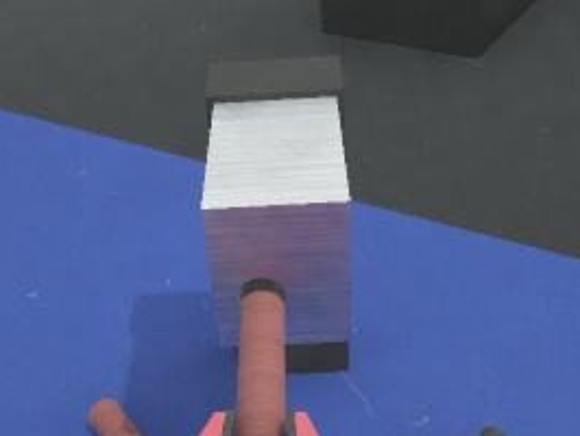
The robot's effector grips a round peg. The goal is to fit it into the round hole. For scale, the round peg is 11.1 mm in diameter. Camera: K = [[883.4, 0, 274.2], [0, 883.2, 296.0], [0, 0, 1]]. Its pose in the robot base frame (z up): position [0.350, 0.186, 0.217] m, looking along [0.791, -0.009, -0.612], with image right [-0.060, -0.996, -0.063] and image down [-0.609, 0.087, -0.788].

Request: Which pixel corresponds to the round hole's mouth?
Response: (261, 297)
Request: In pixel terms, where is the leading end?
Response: (262, 307)
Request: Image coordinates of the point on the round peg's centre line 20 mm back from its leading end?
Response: (261, 361)
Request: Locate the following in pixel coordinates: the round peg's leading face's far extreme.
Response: (262, 324)
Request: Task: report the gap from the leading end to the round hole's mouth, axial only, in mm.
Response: 1.8
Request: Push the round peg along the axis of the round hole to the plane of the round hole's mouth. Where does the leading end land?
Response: (262, 303)
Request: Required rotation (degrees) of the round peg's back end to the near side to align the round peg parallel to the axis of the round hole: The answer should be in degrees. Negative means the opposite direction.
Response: 0.8
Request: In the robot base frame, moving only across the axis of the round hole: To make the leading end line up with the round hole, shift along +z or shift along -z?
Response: +z
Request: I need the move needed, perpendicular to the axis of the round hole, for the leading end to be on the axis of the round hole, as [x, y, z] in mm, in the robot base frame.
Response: [0.0, 0.1, 2.0]
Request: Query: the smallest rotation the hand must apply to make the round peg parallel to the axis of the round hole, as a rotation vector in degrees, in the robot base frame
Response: [0, 1, 0]
